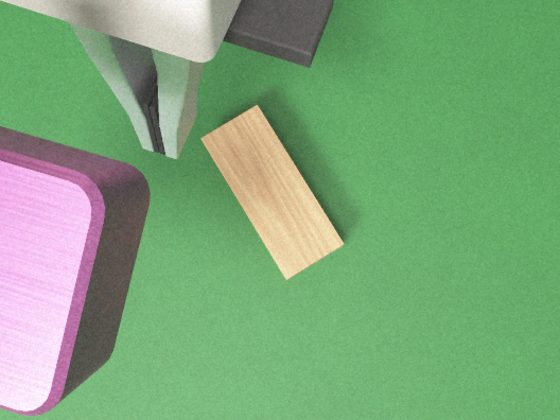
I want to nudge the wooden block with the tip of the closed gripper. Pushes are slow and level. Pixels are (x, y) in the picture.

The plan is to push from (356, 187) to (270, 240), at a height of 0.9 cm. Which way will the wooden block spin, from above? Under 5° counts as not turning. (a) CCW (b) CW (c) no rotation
b
